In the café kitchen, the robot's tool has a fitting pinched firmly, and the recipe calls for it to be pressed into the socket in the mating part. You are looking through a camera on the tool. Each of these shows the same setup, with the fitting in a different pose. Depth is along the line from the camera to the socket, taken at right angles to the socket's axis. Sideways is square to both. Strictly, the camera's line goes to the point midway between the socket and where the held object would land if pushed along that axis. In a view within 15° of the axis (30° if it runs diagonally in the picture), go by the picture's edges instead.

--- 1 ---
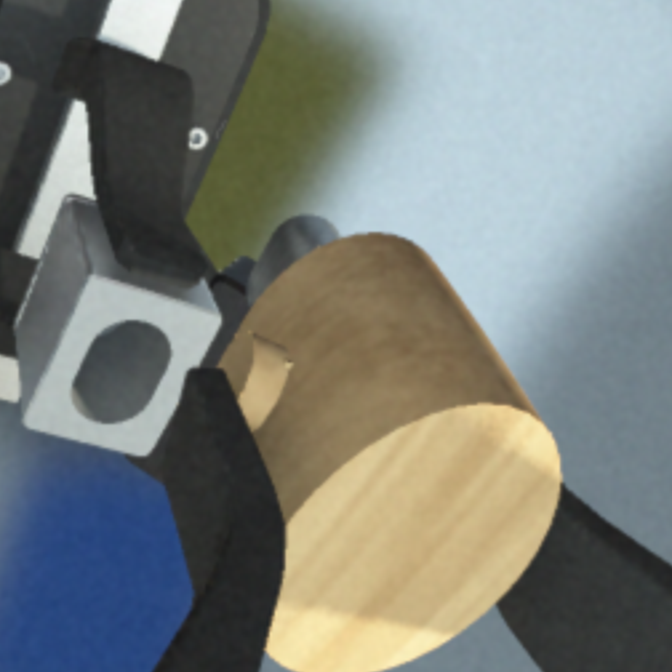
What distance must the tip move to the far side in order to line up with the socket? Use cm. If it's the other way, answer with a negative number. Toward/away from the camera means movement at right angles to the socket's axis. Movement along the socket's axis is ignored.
+0.52

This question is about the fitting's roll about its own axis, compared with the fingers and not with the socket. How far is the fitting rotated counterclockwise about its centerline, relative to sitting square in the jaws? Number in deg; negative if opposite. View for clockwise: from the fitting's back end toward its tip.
-16

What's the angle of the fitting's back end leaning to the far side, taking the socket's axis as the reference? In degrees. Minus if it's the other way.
-5
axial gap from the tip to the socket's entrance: 0.08 cm

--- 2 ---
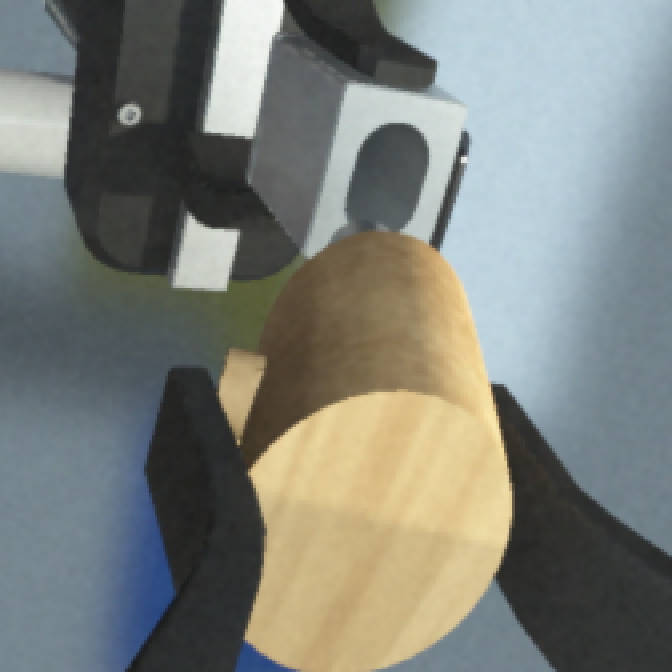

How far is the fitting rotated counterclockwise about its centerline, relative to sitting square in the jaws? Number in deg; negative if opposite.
0

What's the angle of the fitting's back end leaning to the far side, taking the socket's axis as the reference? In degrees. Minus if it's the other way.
-19
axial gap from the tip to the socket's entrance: 0.86 cm

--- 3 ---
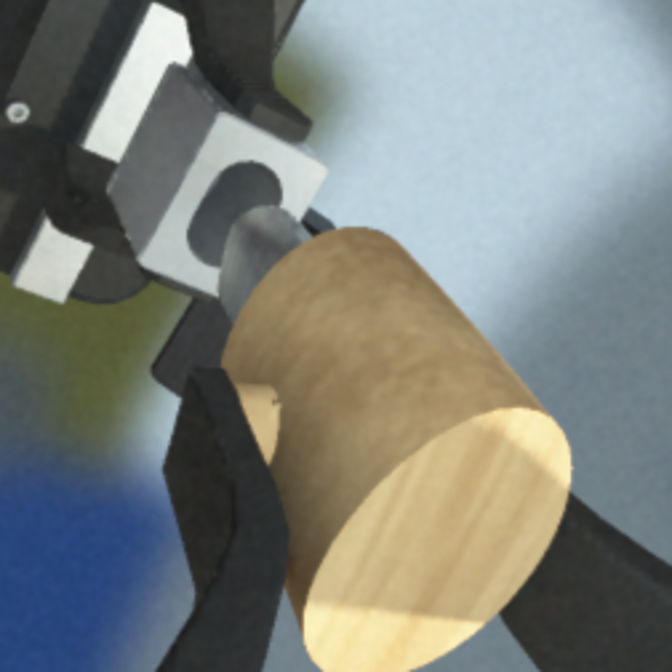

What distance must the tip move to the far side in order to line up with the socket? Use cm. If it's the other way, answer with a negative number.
+0.19

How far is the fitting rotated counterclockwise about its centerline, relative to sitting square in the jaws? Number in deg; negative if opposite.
0

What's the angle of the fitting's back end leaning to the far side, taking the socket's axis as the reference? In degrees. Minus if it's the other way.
0
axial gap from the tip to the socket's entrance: 1.57 cm

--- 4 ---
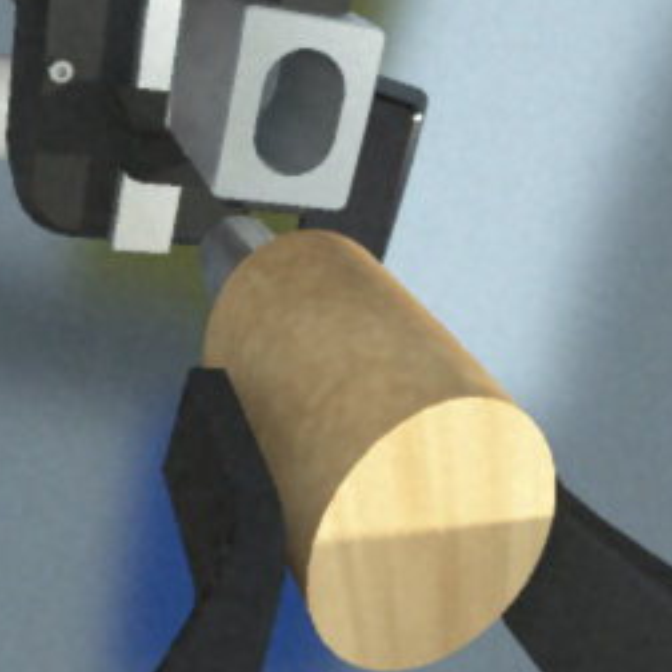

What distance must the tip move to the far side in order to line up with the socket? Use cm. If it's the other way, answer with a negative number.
-0.80

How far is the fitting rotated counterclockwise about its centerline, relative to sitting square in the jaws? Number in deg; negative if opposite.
+29

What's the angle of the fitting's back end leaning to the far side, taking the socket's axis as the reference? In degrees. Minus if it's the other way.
-1
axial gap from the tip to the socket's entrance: 0.72 cm

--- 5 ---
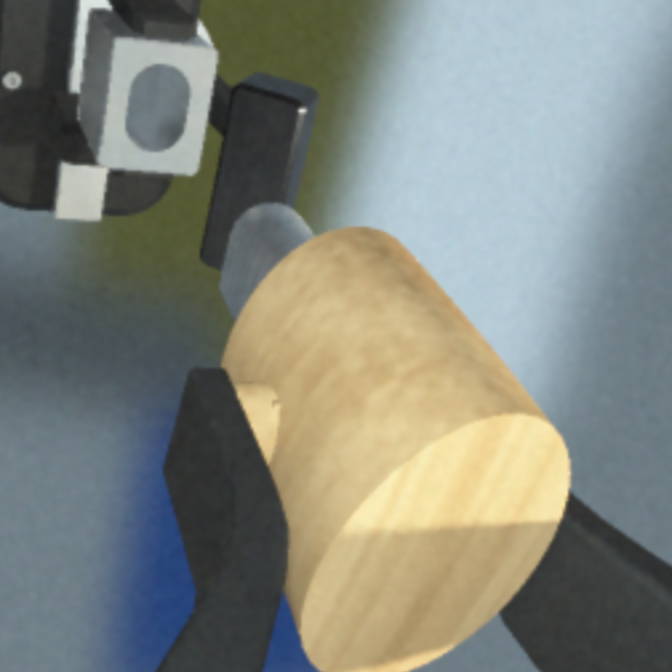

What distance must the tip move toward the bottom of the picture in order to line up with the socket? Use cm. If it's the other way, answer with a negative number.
0.00

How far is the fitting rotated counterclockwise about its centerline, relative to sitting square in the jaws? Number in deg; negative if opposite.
0

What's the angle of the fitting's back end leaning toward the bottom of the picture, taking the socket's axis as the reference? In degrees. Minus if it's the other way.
0
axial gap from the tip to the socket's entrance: 6.02 cm

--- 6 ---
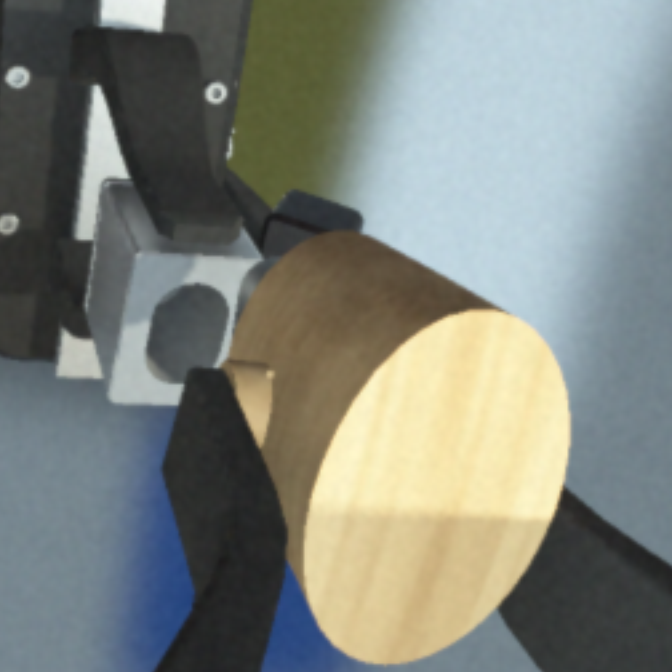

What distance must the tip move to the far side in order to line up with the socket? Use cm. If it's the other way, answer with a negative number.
+0.42

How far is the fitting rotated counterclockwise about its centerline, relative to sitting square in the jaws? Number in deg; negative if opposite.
-1

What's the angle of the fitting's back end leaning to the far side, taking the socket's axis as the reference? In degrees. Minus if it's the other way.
-15
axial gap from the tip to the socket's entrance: 1.04 cm

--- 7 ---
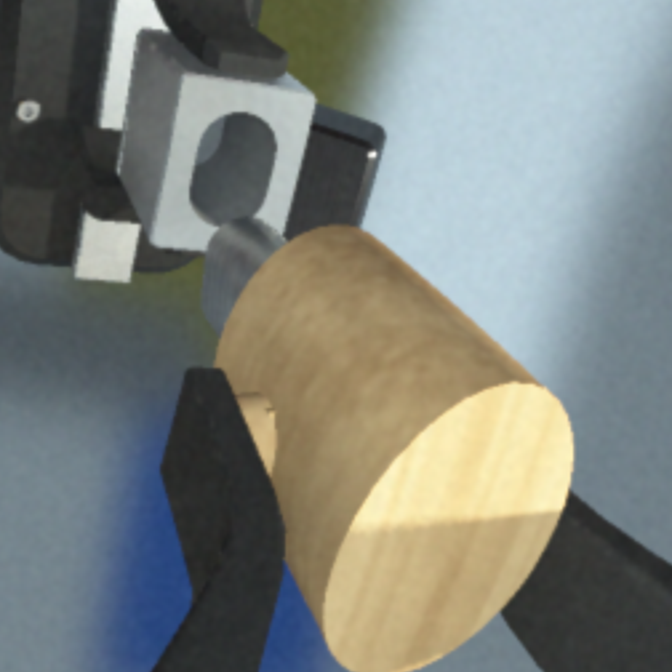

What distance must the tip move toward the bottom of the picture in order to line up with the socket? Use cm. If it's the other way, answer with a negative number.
-0.83

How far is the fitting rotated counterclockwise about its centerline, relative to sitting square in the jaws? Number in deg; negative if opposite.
+6

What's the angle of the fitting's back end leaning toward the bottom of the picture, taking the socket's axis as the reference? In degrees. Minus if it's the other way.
-4
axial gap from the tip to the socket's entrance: 1.47 cm

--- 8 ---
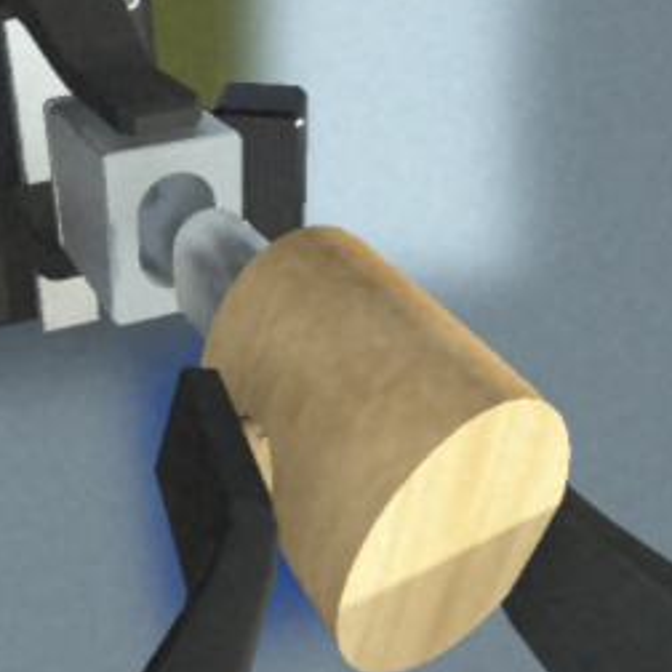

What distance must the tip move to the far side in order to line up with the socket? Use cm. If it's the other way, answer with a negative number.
+0.04

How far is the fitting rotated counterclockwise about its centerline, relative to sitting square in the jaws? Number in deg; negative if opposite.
+12

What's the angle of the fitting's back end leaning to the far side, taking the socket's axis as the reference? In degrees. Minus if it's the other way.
0
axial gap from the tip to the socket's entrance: 1.04 cm
